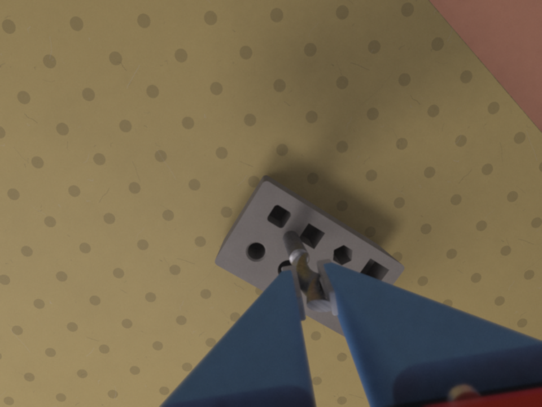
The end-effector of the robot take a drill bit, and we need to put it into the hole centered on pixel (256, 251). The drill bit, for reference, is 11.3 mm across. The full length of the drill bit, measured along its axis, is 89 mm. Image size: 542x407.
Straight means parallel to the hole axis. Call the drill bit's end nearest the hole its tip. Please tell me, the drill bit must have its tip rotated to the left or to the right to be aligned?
To the right.
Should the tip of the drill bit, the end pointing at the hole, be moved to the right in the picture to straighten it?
Yes
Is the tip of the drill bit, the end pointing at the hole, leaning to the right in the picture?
No
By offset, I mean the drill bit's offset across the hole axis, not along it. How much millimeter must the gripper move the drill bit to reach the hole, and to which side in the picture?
25 mm to the left
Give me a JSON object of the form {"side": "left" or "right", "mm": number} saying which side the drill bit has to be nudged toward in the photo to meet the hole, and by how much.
{"side": "left", "mm": 25}
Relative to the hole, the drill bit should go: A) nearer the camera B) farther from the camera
B
